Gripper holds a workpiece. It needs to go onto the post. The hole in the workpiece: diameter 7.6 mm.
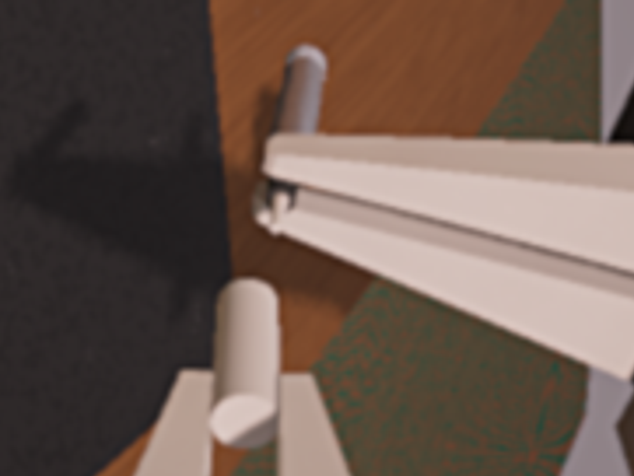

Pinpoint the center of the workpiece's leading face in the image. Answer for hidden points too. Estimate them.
(247, 303)

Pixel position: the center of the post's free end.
(275, 228)

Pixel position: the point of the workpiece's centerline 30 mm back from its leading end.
(245, 416)

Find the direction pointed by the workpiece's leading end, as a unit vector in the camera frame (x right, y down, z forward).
[0.07, -0.48, 0.87]

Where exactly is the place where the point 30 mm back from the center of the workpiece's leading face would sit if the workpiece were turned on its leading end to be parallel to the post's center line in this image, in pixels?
(222, 421)

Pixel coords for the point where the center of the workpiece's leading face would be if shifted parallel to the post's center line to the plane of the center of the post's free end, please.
(261, 236)

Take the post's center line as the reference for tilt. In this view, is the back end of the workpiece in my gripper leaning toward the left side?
No

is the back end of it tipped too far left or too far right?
right

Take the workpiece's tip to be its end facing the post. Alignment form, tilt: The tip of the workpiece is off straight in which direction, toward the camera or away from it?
The tip is off straight by 3° away from the camera.
